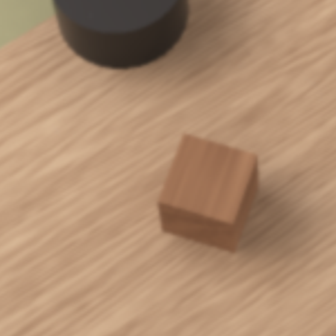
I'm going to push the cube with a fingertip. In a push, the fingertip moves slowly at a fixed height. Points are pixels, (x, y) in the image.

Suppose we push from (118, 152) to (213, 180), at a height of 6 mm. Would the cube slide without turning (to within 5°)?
No
